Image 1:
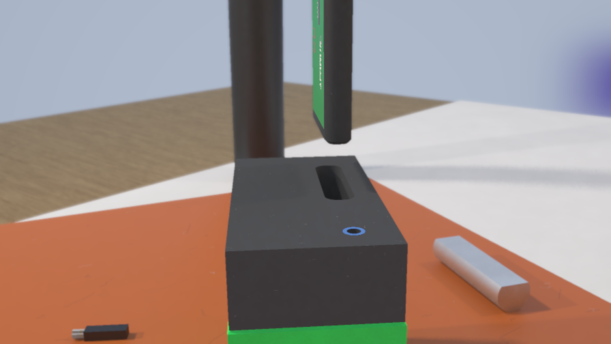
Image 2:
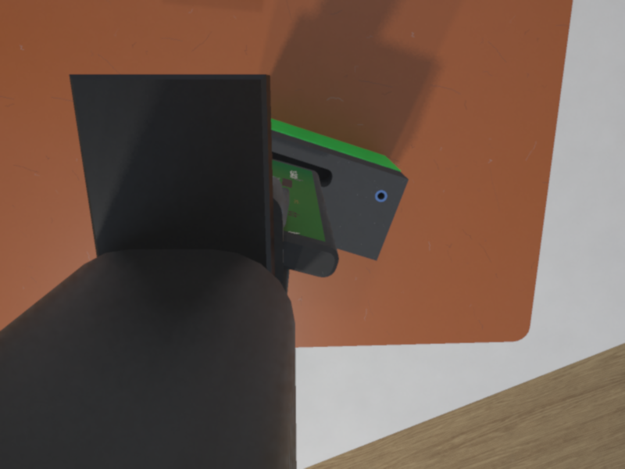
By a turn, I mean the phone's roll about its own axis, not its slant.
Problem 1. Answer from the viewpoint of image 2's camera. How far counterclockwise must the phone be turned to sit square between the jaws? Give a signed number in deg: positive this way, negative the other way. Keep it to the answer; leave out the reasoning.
16

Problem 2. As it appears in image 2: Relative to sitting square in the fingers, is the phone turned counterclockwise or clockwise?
clockwise

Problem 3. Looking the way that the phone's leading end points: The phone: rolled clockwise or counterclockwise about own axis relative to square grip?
clockwise

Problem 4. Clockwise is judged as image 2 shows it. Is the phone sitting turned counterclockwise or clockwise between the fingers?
clockwise
